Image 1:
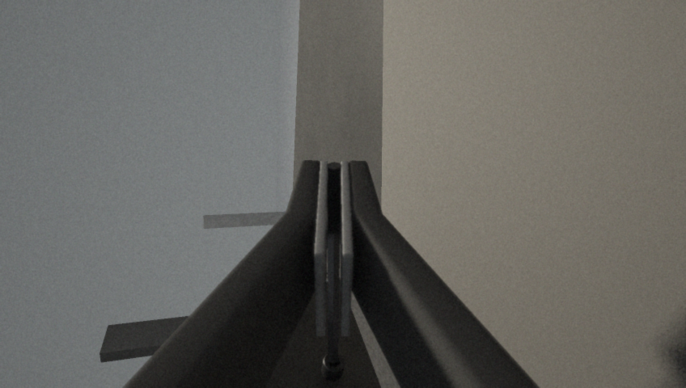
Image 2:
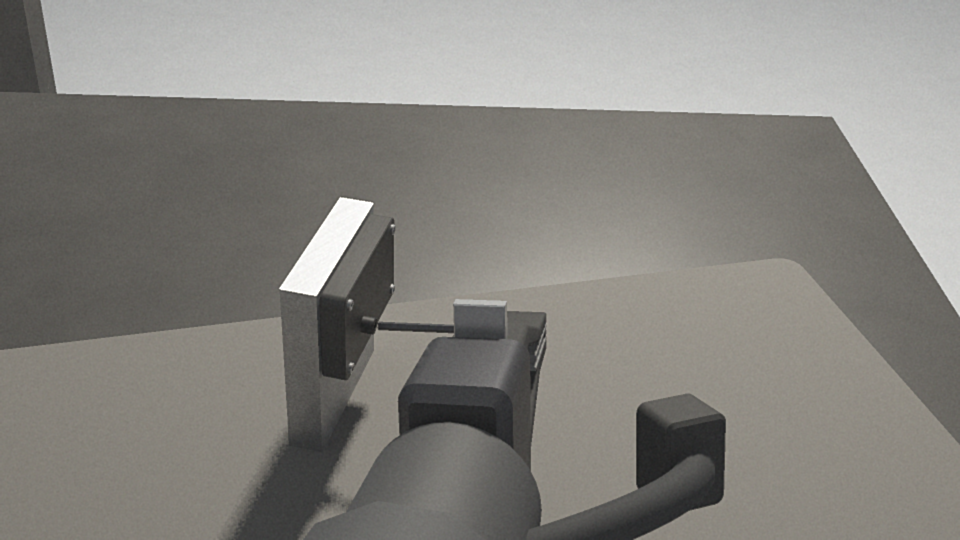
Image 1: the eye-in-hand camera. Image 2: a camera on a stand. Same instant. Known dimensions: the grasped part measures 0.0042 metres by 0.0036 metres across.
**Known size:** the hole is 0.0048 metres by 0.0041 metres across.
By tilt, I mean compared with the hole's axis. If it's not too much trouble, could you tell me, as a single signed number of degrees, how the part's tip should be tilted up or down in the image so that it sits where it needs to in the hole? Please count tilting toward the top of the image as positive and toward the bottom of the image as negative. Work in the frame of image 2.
+8°
